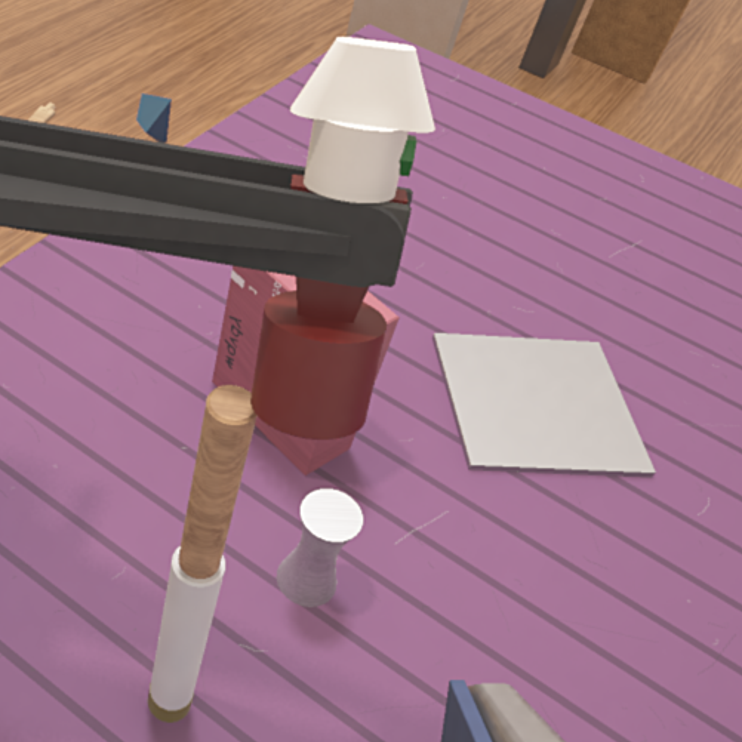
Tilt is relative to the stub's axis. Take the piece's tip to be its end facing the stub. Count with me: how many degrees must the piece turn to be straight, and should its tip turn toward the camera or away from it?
17.7 degrees, away from the camera.

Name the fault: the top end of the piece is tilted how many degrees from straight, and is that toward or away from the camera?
17.7 degrees away from the camera

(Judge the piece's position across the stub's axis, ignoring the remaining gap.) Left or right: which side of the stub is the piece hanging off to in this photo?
right

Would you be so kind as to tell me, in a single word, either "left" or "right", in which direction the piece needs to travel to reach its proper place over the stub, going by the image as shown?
left

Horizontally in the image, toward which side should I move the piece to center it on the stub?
The left.

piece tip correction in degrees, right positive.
-4.6

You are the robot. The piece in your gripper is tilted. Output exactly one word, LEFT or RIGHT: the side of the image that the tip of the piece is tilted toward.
RIGHT

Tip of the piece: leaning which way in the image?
Right
